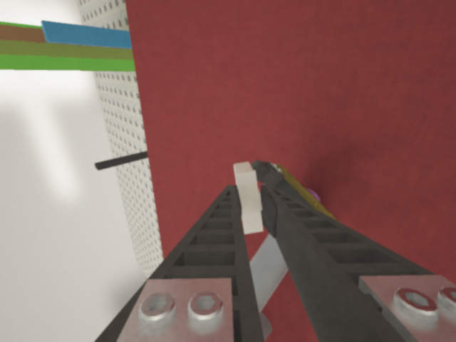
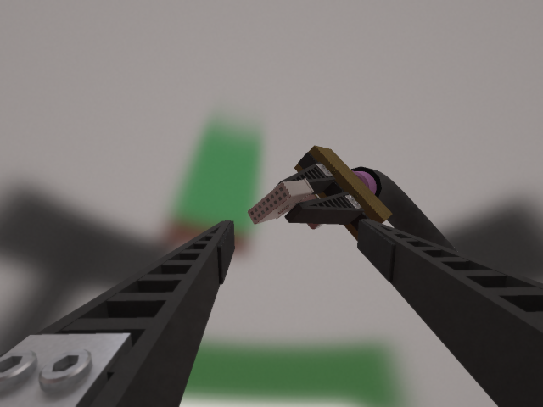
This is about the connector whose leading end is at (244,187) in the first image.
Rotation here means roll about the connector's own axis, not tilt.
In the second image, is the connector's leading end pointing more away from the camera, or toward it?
Toward

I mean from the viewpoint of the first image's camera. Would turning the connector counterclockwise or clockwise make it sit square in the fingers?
Clockwise

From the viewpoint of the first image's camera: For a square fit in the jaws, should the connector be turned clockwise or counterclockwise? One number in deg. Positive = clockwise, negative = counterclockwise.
9

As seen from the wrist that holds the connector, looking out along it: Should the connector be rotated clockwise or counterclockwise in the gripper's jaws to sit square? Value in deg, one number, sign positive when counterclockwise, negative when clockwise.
-9
